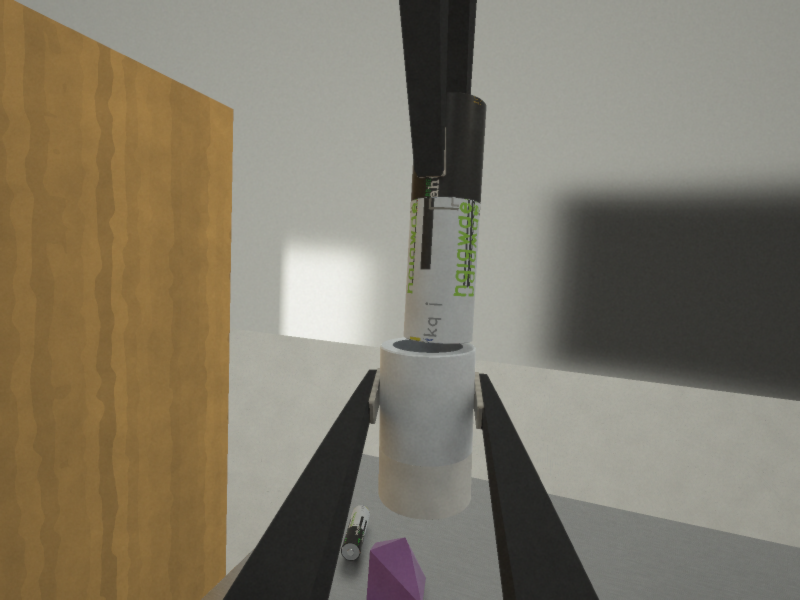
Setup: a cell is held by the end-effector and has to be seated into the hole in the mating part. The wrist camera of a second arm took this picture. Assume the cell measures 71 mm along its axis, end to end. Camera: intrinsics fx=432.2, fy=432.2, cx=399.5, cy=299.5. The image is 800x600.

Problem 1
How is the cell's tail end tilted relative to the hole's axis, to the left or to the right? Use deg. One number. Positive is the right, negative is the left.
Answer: +2
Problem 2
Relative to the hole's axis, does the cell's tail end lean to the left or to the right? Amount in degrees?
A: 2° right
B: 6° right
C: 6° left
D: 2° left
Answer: A
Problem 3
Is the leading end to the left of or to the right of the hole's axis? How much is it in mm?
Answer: Right, 3.0 mm
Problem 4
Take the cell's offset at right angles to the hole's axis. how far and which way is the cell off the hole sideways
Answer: 3.0 mm right
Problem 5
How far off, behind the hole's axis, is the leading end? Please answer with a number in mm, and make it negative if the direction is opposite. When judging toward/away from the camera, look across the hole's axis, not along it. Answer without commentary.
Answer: -0.1
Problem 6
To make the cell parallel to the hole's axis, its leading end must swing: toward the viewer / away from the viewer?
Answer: Away
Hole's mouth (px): (427, 345)
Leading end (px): (437, 339)
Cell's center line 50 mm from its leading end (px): (447, 174)
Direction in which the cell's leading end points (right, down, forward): [-0.05, 1.00, 0.04]
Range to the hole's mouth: 13.4 cm
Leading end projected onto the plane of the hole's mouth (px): (437, 345)
